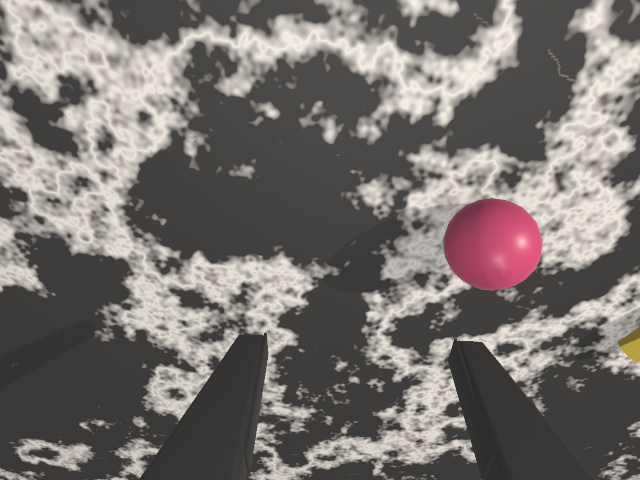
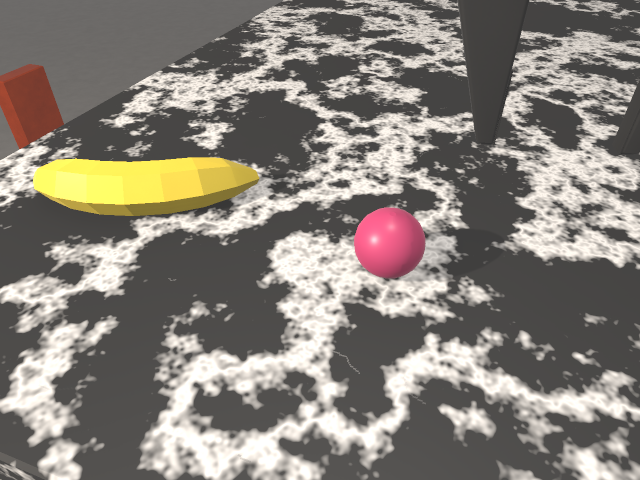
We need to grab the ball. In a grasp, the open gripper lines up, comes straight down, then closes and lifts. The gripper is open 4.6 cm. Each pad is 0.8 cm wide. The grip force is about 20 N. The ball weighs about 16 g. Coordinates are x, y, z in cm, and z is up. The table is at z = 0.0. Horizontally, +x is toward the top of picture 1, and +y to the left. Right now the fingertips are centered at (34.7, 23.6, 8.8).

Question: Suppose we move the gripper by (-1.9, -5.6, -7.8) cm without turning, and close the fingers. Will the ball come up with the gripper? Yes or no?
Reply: Yes

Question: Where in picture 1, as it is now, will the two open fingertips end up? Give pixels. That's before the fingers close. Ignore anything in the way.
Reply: (424, 235) and (531, 238)
